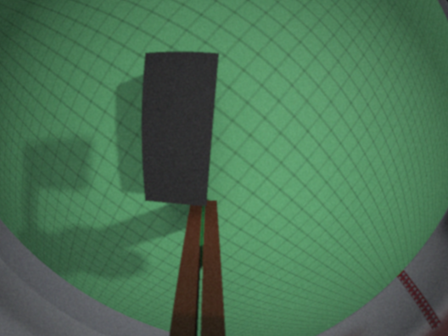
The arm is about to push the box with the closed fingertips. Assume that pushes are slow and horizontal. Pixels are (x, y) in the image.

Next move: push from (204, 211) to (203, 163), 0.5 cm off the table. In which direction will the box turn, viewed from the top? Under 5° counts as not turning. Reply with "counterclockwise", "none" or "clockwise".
counterclockwise
